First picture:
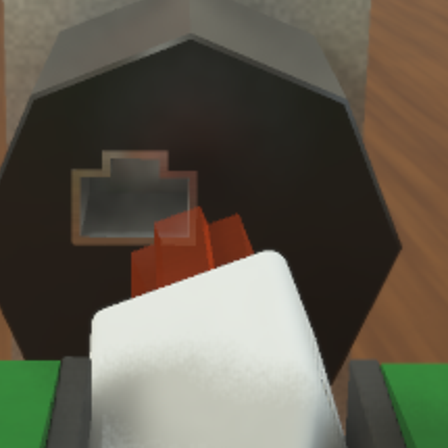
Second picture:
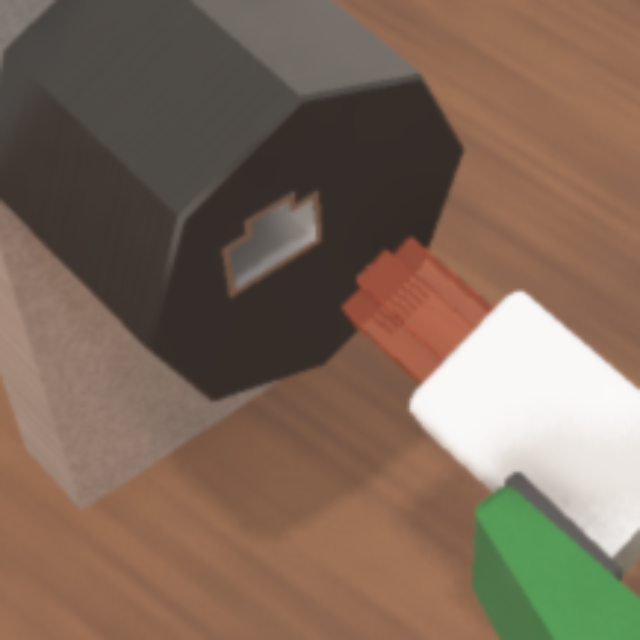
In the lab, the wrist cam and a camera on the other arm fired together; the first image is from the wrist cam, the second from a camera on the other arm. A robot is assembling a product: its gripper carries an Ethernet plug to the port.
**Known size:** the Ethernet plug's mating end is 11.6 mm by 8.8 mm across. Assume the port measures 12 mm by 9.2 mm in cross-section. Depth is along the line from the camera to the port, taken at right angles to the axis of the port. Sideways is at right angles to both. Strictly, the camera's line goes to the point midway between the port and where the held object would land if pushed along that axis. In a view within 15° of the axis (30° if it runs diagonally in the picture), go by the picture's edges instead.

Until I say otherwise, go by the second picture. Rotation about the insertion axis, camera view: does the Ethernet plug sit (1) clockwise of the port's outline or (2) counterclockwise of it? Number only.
2

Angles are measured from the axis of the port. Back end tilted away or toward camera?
away

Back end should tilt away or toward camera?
toward

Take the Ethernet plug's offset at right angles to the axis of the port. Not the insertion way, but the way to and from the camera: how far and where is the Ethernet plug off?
4 mm too far from the camera

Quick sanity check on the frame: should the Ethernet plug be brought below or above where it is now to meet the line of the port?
Below

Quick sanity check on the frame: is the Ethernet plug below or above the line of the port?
Above

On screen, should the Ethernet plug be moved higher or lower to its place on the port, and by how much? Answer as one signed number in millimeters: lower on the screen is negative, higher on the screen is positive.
-5 mm
